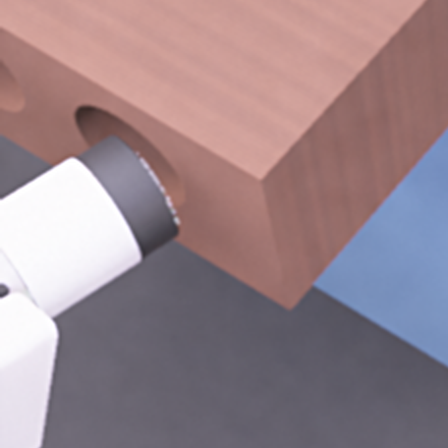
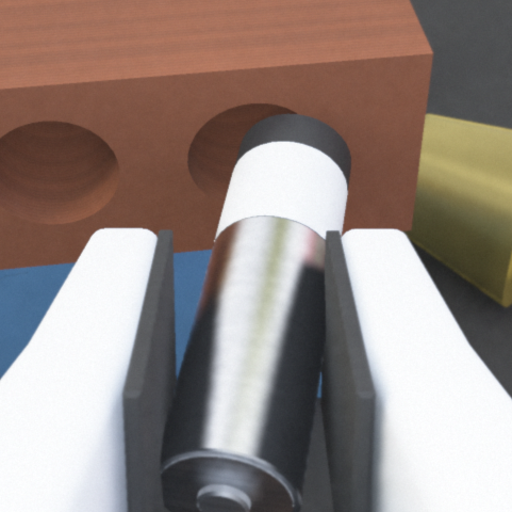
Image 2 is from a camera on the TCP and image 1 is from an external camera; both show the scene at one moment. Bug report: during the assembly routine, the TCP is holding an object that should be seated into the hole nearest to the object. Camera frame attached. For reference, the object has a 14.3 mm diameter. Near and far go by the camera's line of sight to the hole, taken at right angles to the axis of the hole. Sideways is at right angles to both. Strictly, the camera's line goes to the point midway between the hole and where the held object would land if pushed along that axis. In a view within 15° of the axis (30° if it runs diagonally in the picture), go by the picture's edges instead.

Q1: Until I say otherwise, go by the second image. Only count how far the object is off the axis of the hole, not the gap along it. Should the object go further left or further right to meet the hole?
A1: left
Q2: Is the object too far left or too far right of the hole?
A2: right
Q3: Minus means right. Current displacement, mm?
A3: -5.2 mm
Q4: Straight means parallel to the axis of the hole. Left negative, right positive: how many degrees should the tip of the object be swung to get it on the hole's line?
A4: -16°
